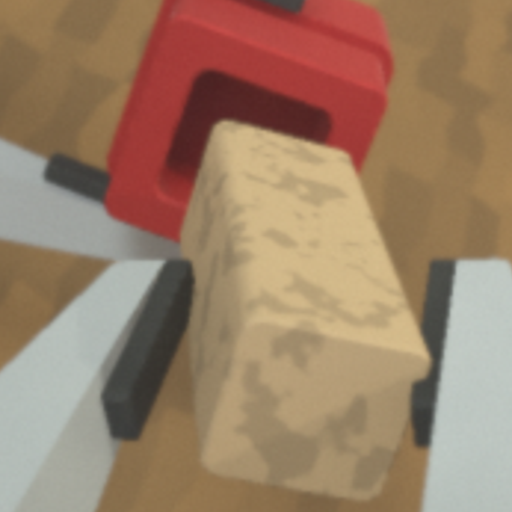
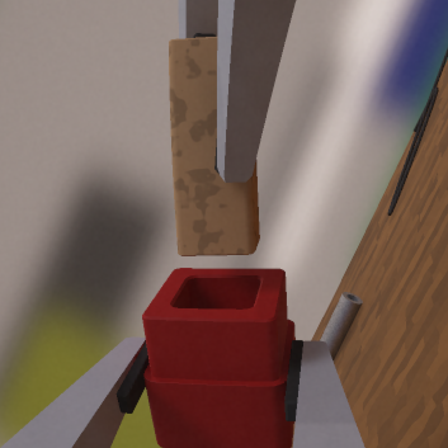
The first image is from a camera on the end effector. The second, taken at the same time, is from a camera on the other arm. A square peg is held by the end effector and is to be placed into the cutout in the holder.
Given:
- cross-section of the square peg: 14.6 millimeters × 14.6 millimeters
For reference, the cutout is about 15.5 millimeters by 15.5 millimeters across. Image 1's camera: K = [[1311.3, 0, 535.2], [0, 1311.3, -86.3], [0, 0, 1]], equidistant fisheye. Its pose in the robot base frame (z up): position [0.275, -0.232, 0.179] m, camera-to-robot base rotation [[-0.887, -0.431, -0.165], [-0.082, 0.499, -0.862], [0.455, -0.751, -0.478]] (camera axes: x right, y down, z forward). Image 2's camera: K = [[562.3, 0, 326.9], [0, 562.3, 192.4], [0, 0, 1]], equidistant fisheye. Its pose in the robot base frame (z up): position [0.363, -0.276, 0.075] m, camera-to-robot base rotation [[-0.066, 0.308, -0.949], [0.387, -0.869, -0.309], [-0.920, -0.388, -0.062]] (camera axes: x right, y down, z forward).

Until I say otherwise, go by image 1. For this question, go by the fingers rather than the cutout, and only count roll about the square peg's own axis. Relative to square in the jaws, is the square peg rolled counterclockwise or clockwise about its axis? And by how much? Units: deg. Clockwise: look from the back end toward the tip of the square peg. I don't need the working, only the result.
Clockwise, 23°
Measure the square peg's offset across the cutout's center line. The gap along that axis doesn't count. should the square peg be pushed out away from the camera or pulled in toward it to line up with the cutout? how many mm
pulled in toward the camera, 1.3 mm
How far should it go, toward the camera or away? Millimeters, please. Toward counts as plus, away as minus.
+1.3 mm
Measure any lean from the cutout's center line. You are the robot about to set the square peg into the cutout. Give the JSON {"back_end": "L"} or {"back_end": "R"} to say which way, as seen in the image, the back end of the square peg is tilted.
{"back_end": "R"}
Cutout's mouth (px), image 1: (243, 156)
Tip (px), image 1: (264, 199)
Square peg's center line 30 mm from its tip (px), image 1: (299, 351)
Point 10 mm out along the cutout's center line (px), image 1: (239, 192)
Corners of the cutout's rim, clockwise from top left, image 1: (199, 66), (336, 117), (286, 241), (152, 194)
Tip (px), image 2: (220, 247)
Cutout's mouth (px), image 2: (218, 290)
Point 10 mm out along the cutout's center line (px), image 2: (214, 242)
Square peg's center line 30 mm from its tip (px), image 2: (213, 92)
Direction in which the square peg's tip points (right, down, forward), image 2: [0.03, 0.99, 0.13]
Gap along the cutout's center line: 8.0 mm
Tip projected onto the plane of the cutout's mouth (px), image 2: (223, 285)
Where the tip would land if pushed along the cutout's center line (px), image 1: (266, 170)
